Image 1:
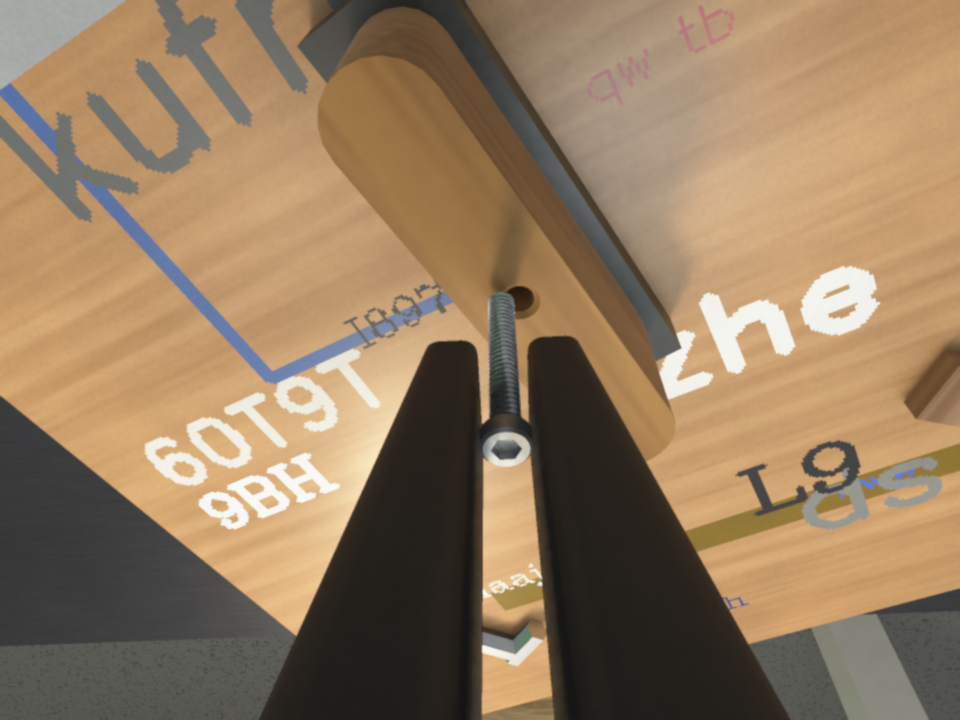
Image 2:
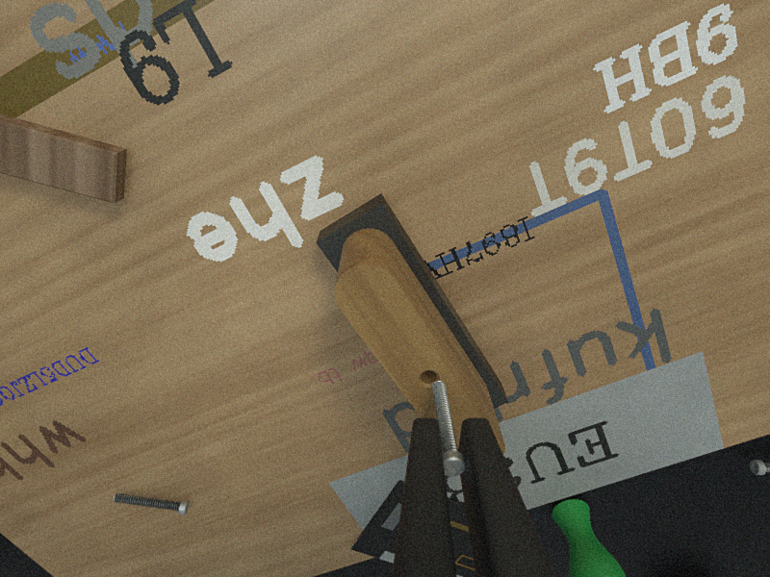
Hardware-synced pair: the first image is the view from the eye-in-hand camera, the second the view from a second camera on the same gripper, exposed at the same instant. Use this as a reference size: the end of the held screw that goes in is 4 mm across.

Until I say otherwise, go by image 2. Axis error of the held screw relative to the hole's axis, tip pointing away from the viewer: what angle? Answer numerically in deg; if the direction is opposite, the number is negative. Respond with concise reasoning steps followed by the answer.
If it were straight, the held screw would be seen about 38° from end-on
It's seen about 38° from end-on
Its rear end leans 38 - 38 = 0°
Answer: 0
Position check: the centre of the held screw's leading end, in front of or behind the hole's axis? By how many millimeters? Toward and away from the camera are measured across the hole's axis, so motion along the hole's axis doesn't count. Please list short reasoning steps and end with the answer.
Image 2: tip at [438, 385], hole at [428, 378]
Image 1: tip at [501, 301], hole at [519, 301]
Let g be the gap along the axis, d the offset away from image 2's camera, and s the offset to the right in image 2
s ≈ 2.5 mm
In image 2 it looks 2.3 mm out along the axis: 0.6 g + 0.8 d - 0.01 s = 2.3
In image 1 it looks -0.2 mm out along the axis: 0.54 g - 0.83 d + 0.11 s = -0.2
Solving: g = 1.7 mm, d = 1.7 mm
Answer: Behind, 1.7 mm
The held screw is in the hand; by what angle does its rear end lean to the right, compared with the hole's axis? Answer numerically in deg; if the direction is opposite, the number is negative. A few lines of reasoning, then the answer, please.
Tip at [438, 385]
30 mm back along its center line: [452, 463]
If it were straight, that would be at [451, 463]
The difference has a component of 0.1 px to the right
At about 4.22 px/mm, that's 0.1 / 4.22 = 0.0 mm
Its rear end leans asin(0.0 / 30) = 0° that way
Answer: 0
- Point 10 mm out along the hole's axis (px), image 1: [522, 340]
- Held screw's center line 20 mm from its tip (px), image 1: [504, 386]
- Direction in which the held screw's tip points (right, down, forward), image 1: [0.01, -0.59, 0.81]
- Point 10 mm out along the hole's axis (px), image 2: [432, 400]
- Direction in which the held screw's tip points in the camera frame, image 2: [0.00, -0.46, 0.89]
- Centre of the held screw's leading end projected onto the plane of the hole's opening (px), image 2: [438, 382]
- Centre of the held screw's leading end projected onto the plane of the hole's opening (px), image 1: [500, 296]
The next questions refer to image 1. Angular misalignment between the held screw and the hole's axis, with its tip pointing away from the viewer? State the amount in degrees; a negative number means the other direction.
1
